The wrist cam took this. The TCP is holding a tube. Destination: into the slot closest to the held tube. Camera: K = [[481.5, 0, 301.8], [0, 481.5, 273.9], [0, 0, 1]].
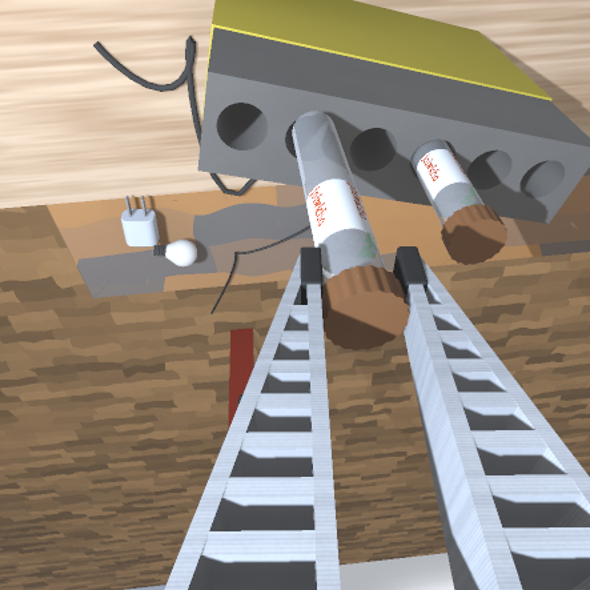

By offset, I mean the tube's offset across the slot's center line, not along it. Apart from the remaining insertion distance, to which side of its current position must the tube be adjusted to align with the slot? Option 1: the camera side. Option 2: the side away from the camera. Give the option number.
2

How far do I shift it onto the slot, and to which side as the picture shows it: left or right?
2 mm to the left
